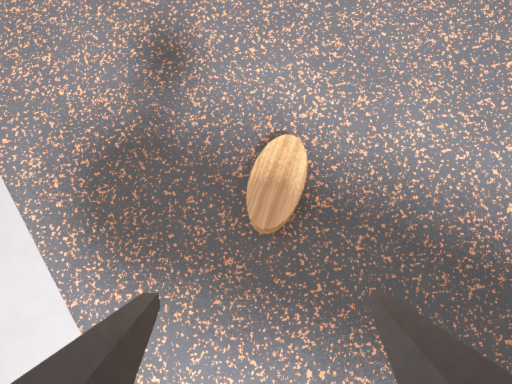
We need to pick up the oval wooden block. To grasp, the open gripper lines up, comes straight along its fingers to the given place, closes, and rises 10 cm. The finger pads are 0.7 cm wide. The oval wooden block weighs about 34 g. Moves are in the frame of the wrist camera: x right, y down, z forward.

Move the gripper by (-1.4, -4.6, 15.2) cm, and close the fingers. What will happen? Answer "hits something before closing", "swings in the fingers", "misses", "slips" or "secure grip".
hits something before closing

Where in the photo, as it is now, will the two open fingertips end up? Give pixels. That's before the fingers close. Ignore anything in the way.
(193, 183) and (289, 182)

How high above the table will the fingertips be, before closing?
1.4 cm

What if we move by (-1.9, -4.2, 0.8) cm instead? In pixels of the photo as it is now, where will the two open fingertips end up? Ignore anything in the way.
(115, 184) and (312, 182)

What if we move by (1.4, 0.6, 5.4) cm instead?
(216, 279) and (364, 278)
